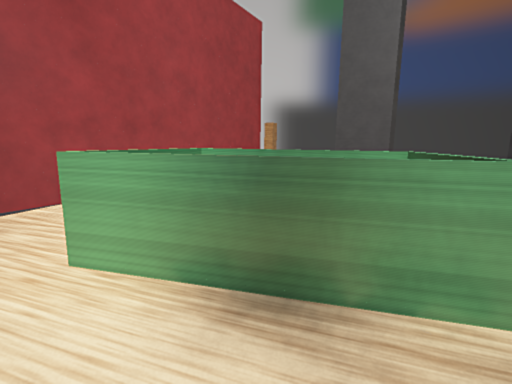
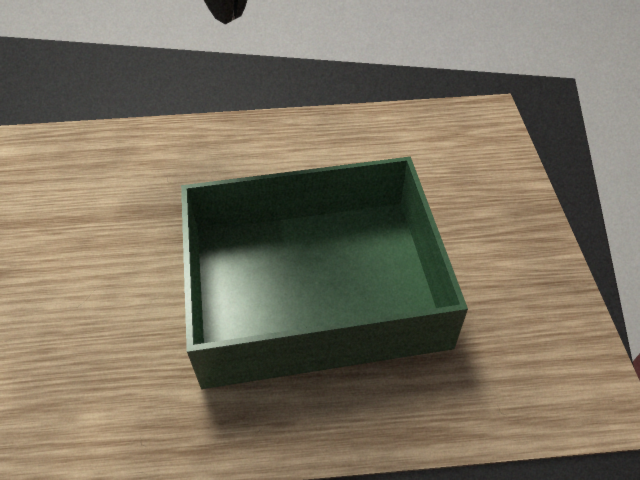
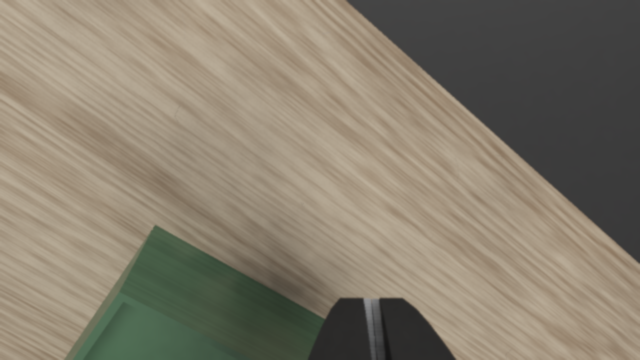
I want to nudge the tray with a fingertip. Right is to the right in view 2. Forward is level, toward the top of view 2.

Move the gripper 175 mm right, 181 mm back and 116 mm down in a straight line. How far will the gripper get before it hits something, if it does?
About 205 mm
